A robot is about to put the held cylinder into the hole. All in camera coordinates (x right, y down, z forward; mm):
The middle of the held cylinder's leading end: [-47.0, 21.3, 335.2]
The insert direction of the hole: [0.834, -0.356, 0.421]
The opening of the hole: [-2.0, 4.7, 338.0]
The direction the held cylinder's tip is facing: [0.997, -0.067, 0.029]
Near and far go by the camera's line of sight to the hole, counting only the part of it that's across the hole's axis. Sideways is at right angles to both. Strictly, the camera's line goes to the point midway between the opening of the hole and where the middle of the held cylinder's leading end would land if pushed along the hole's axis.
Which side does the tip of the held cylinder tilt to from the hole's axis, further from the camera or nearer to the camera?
Nearer
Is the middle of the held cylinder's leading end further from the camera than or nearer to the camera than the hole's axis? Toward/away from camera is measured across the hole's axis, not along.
Further
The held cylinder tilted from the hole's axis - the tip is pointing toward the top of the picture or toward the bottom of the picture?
Down
